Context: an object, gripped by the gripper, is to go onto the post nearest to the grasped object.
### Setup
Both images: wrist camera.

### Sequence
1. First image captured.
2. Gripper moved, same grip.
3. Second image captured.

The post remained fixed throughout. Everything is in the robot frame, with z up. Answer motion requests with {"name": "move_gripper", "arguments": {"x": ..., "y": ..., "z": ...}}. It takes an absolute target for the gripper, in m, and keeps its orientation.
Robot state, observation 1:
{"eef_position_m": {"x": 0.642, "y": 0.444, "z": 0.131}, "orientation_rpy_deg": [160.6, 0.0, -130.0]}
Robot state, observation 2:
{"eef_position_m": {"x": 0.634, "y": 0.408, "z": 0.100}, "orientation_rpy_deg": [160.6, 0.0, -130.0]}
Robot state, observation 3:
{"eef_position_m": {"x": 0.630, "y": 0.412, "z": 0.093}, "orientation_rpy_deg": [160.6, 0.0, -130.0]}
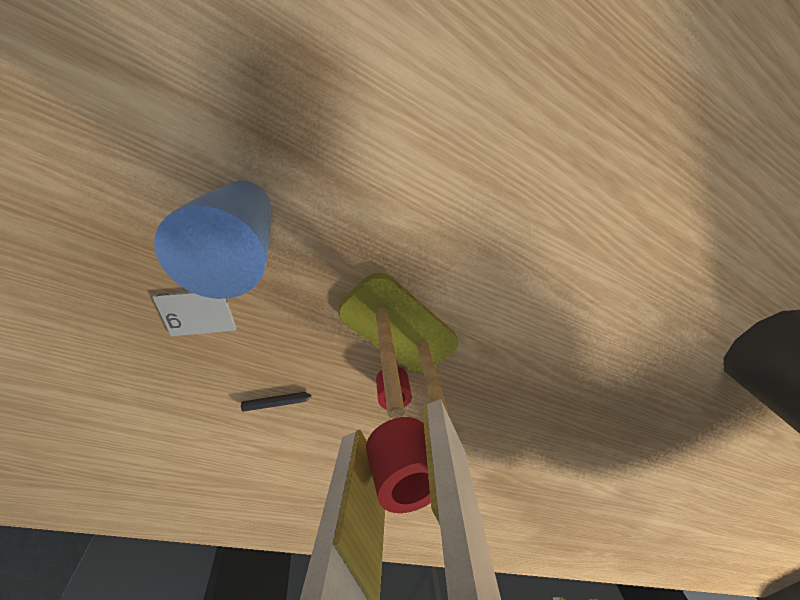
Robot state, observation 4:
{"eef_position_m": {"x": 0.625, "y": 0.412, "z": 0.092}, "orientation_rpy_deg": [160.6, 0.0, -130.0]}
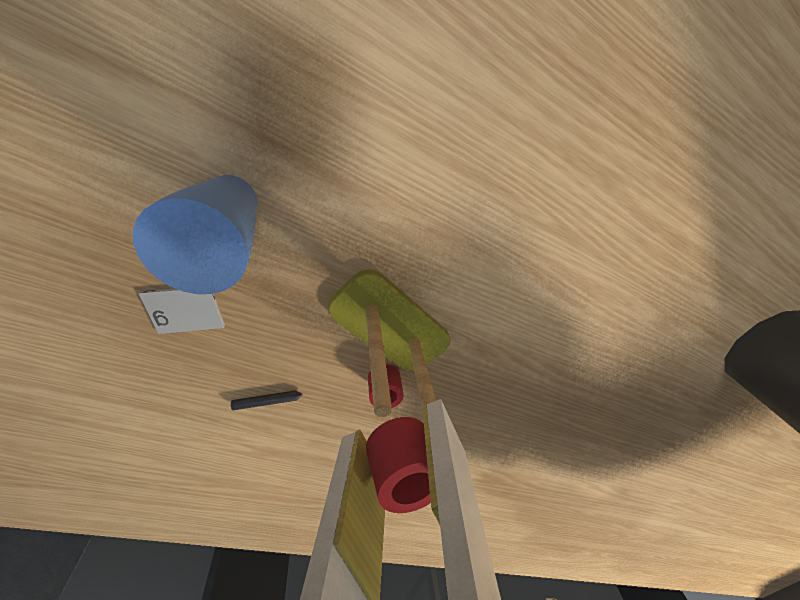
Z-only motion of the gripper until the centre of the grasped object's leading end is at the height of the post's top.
{"name": "move_gripper", "arguments": {"x": 0.625, "y": 0.412, "z": 0.073}}
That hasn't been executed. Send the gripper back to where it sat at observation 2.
{"name": "move_gripper", "arguments": {"x": 0.634, "y": 0.408, "z": 0.100}}
